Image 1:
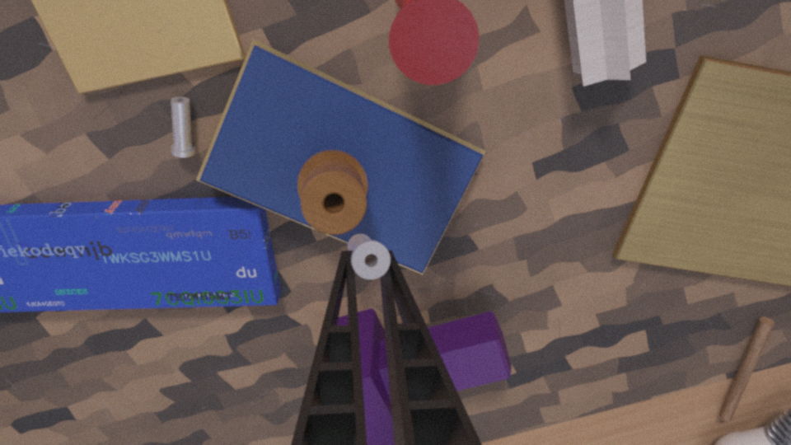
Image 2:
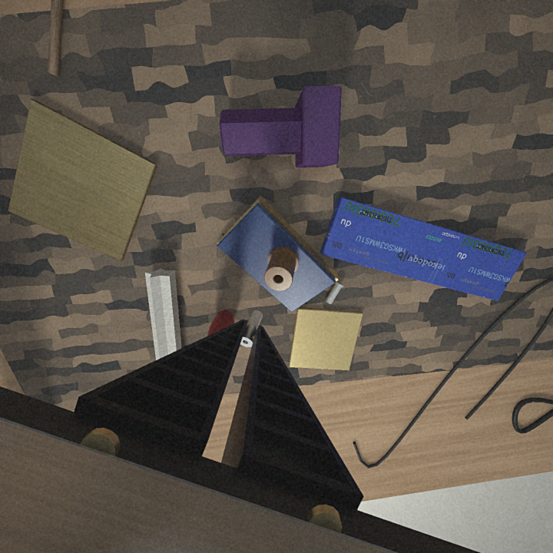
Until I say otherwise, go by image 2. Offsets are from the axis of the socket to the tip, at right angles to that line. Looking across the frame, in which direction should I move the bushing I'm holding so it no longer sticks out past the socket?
To the right.
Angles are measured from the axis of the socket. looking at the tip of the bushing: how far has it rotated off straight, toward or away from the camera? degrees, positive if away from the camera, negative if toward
-9°
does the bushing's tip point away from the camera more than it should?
no
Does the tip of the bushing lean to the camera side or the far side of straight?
It leans to the camera side, by 9°.
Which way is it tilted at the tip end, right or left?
right
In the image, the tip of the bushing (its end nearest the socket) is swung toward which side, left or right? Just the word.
right
